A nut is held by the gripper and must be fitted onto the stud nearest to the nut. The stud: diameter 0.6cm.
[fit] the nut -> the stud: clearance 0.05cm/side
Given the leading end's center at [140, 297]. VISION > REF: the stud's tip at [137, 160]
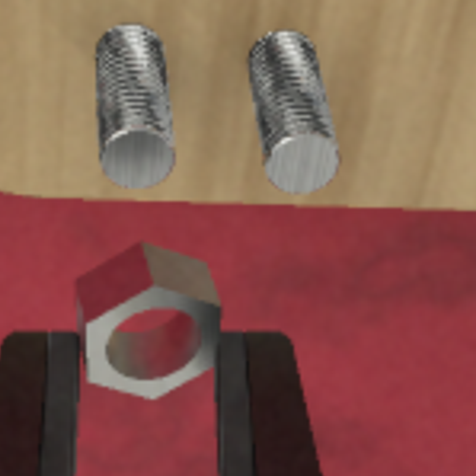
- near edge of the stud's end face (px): [135, 128]
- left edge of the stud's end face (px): [99, 162]
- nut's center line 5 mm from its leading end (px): [153, 343]
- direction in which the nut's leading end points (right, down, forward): [-0.19, -0.72, 0.67]
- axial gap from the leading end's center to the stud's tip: 11 mm
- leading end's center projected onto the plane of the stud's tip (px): [133, 201]
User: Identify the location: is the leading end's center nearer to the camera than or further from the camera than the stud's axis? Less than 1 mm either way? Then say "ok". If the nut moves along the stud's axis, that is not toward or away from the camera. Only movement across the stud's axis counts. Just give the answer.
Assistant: further
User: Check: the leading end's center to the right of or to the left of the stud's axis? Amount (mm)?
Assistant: 1 mm left
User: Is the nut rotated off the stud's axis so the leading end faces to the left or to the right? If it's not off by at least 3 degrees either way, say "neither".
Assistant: left
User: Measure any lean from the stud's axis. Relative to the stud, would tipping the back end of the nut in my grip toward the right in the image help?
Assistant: No
